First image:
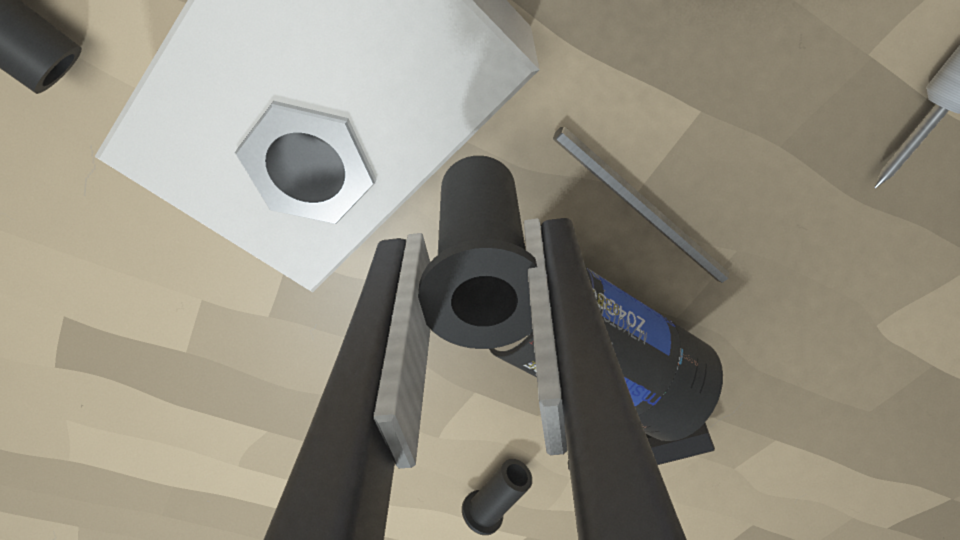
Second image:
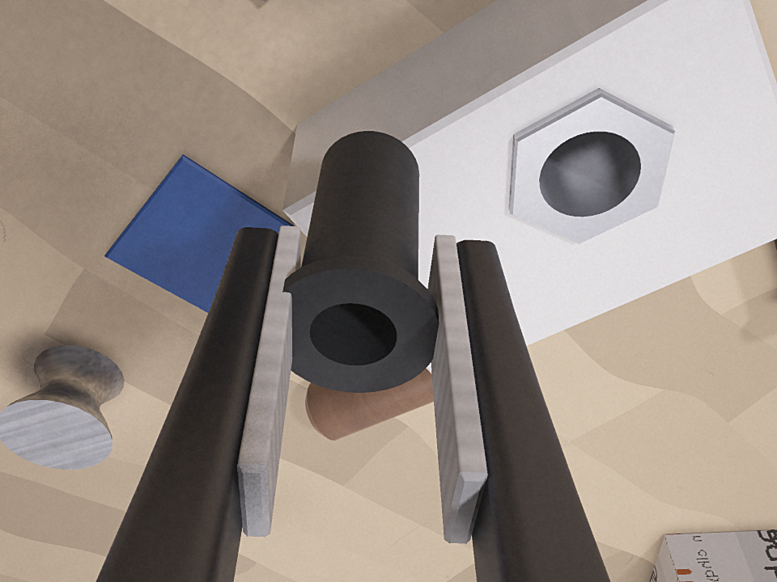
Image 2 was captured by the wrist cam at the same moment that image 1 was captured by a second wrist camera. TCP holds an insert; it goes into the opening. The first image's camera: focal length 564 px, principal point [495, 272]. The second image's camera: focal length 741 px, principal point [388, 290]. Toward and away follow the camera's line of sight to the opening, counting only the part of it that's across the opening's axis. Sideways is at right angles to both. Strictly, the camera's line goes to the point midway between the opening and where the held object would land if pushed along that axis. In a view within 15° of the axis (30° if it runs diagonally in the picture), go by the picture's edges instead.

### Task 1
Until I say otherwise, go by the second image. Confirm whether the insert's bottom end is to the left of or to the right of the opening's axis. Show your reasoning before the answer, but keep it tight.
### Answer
Tip at [370, 174], opening at [589, 175]
Gap along the axis ≈ 9.6 mm
Pushed straight in, it lands at [370, 139]
Its miss has a component of 207.8 px to the left
Scale that way ≈ 6.79 px/mm
Offset = 207.8 / 6.79 = 30.6 mm
Answer: Left
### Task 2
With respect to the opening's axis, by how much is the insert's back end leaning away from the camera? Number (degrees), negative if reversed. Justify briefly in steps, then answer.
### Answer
Tip at [370, 174]
30 mm back along its center line: [354, 327]
If it were straight, that would be at [367, 328]
The difference has a component of 2.7 px nearer to the camera
At about 7.02 px/mm, that's 2.7 / 7.02 = 0.4 mm
Its back end leans asin(0.4 / 30) = 1° that way, so its tip points further from the camera
Answer: -1
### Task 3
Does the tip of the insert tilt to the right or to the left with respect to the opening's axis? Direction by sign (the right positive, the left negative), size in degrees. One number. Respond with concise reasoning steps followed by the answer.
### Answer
Tip at [370, 174]
30 mm back along its center line: [354, 327]
If it were straight, that would be at [367, 328]
The difference has a component of 12.1 px to the left
At about 9.25 px/mm, that's 12.1 / 9.25 = 1.3 mm
Its back end leans asin(1.3 / 30) = 2° that way, so its tip points to the right
Answer: 2
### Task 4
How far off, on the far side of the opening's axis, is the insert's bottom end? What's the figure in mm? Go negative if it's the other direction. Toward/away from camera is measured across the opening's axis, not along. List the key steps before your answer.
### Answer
The second image: tip at [370, 174], opening at [589, 175]
The first image: tip at [478, 189], opening at [305, 169]
Let g be the gap along the axis, d the offset away from the second image's camera, and s the offset to the right in the second image
s ≈ -30.6 mm
In the second image it looks -11.4 mm out along the axis: 0.58 g + 0.79 d + 0.18 s = -11.4
In the first image it looks -11.7 mm out along the axis: 0.54 g - 0.4 d + 0.74 s = -11.7
Solving: g = 9.5 mm, d = -14.5 mm
Answer: -14.5
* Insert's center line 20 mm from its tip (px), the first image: [481, 254]
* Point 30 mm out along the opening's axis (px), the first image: [255, 262]
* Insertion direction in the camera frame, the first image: [-0.01, -0.62, 0.79]
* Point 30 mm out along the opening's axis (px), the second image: [641, 309]
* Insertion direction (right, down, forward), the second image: [-0.01, -0.66, 0.75]
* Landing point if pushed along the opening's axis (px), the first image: [479, 164]
